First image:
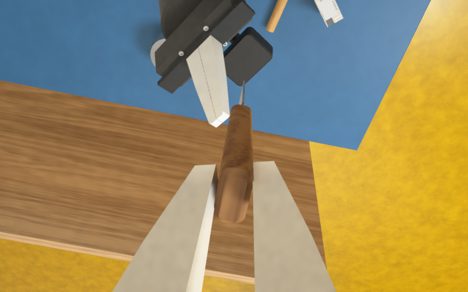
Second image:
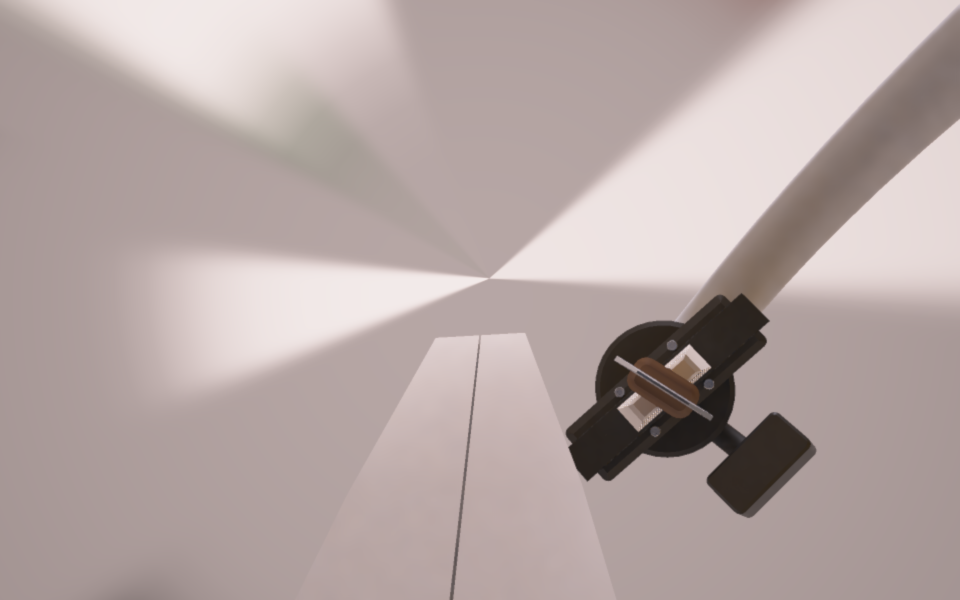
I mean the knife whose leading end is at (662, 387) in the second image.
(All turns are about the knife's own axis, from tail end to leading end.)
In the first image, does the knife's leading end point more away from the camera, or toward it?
away

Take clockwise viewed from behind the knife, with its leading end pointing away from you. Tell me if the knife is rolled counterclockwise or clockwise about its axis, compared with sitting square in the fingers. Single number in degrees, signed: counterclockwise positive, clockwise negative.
-15
